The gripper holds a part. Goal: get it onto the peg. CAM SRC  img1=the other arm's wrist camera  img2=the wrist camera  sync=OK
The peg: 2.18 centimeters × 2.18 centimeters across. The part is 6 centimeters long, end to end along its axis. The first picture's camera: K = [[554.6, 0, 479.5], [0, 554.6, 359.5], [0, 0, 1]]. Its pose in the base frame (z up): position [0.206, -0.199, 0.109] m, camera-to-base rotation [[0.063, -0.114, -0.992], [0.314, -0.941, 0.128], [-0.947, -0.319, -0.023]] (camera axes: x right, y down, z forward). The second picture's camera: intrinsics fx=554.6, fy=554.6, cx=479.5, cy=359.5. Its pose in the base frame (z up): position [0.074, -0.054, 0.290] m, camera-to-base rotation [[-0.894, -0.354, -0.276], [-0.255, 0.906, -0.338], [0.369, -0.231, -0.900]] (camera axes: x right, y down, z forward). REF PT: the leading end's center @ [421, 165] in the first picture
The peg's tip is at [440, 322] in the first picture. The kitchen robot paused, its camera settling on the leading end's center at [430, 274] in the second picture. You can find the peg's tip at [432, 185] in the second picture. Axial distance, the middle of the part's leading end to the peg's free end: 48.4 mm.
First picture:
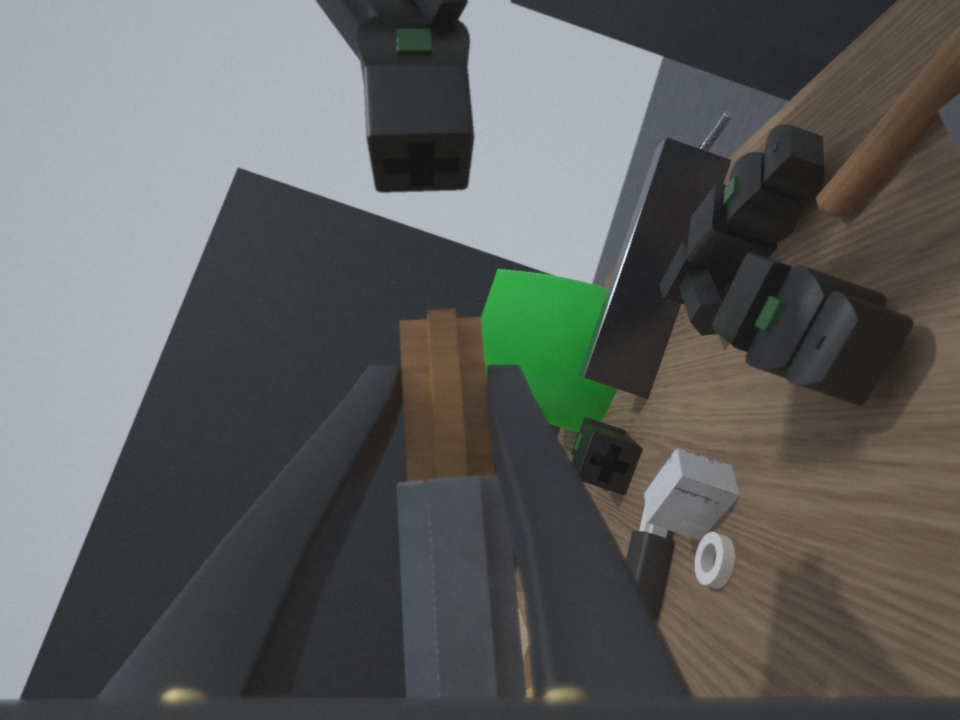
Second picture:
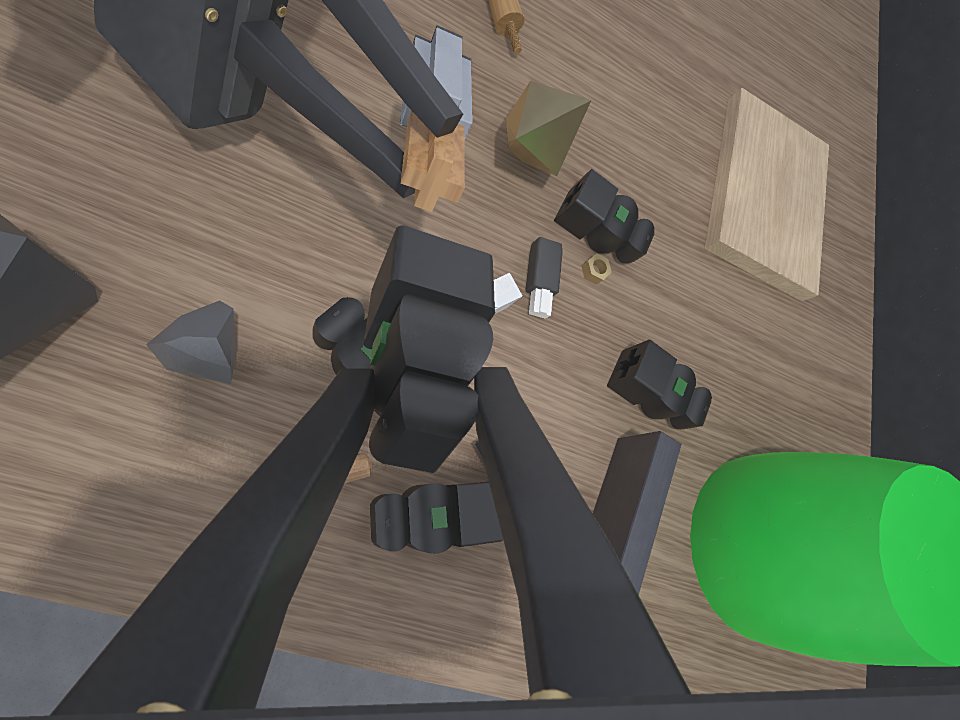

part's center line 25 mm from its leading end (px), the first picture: [416, 92]
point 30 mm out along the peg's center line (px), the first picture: [433, 222]
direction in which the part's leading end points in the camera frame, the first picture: [0.09, 0.97, -0.23]
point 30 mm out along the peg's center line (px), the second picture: [430, 240]
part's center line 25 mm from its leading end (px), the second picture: [426, 337]
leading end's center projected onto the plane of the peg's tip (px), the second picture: [434, 180]
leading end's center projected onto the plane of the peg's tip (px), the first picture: [431, 323]

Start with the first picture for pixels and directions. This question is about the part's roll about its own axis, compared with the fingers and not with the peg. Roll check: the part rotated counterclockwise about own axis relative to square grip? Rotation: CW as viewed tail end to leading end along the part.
no

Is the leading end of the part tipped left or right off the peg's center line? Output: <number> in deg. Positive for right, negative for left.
0

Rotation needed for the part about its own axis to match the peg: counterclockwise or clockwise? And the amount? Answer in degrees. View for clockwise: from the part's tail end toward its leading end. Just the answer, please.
1° counterclockwise

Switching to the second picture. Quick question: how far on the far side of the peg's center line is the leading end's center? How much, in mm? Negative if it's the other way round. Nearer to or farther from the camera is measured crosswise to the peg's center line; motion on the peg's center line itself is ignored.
-2.2

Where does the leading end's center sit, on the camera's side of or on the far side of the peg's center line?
camera's side
